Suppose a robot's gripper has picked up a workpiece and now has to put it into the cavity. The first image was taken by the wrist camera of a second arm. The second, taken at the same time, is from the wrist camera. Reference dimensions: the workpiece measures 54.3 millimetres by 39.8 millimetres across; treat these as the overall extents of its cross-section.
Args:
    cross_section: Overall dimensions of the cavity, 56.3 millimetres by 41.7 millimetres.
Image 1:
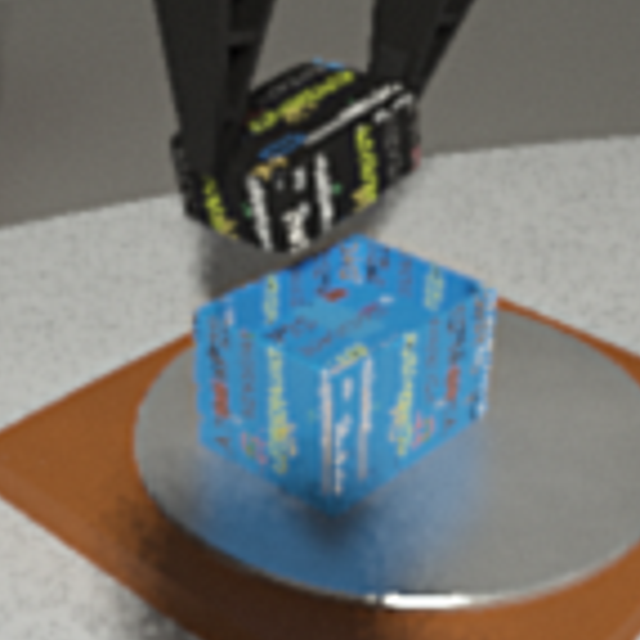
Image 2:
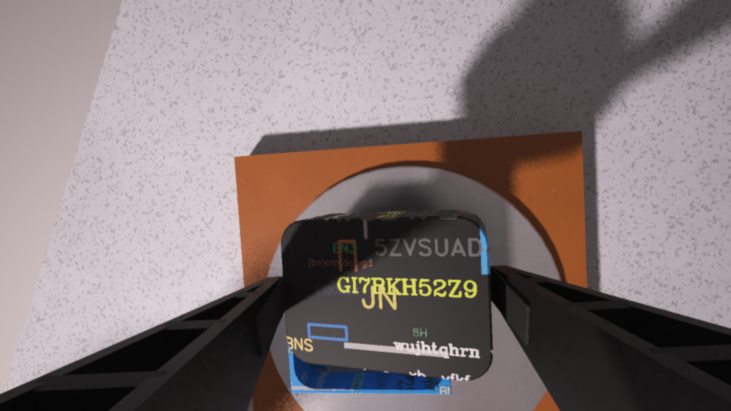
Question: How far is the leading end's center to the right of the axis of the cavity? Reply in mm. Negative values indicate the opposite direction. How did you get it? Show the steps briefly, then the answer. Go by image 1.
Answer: Leading end at (304, 186), cavity at (348, 296)
Gap along the axis ≈ 17.6 mm
Pushed straight in, it lands at (304, 249)
Its miss has a component of 44.1 px to the left
Scale that way ≈ 4.03 px/mm
Offset = 44.1 / 4.03 = 10.9 mm
Final answer: -10.9
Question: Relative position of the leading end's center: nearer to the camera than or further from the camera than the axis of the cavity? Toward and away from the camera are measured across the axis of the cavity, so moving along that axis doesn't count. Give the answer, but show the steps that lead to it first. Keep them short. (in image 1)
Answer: Image 1: leading end at (304, 186), cavity at (348, 296)
Image 2: leading end at (395, 275), cavity at (365, 334)
Let g be the gap along the axis, d the offset away from image 1's camera, and s the offset to the right in image 1
s ≈ -10.9 mm
In image 1 it looks 27.8 mm out along the axis: 0.89 g + 0.46 d + 0.01 s = 27.8
In image 2 it looks -19.1 mm out along the axis: 0.41 g - 0.79 d + 0.46 s = -19.1
Solving: g = 17.5 mm, d = 26.9 mm
Final answer: further
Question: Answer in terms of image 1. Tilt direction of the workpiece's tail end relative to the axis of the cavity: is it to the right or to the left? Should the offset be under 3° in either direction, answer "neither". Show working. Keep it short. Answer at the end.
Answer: Leading end at (304, 186)
20 mm back along its center line: (293, 116)
If it were straight, that would be at (304, 111)
The difference has a component of 10.3 px to the left
At about 4.13 px/mm, that's 10.3 / 4.13 = 2.5 mm
Its tail end leans asin(2.5 / 20) = 7° that way, so its leading end points to the right
Final answer: left
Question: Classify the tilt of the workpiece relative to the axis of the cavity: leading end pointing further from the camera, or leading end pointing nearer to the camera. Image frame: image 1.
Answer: further
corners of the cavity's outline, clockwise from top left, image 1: (201, 310), (357, 237), (487, 286), (335, 371)
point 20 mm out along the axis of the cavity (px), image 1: (349, 219)
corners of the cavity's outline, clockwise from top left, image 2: (287, 280), (440, 276), (446, 390), (295, 389)
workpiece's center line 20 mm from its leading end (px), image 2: (378, 295)
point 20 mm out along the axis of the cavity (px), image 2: (358, 361)
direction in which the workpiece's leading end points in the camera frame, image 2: [0.30, -0.06, 0.95]
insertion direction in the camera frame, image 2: [0.11, -0.05, 0.99]
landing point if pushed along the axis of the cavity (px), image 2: (396, 263)
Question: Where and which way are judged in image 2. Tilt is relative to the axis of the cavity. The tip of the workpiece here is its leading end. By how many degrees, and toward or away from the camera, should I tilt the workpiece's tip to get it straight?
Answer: 3 degrees, away from the camera.
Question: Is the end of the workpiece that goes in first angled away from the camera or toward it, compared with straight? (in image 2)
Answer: toward
